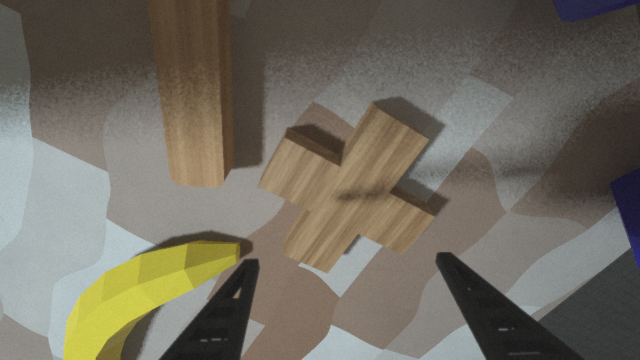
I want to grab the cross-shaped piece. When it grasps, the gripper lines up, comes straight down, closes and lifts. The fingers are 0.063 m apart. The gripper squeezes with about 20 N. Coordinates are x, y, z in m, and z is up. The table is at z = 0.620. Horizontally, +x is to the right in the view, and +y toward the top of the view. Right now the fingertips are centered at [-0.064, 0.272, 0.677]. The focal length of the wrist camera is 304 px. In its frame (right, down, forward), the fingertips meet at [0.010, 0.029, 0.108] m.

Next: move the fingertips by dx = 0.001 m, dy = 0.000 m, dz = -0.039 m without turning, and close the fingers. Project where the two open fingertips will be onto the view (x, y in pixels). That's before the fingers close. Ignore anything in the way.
[273, 206] and [407, 202]

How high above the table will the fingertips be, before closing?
0.019 m

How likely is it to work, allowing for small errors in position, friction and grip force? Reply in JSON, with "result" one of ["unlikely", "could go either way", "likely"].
{"result": "unlikely"}

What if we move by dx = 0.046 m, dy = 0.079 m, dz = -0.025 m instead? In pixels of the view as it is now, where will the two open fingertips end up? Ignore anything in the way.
[394, 13] and [592, 7]

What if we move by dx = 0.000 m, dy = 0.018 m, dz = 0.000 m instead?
[254, 221] and [445, 214]

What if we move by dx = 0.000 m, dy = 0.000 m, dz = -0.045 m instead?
[273, 199] and [402, 195]
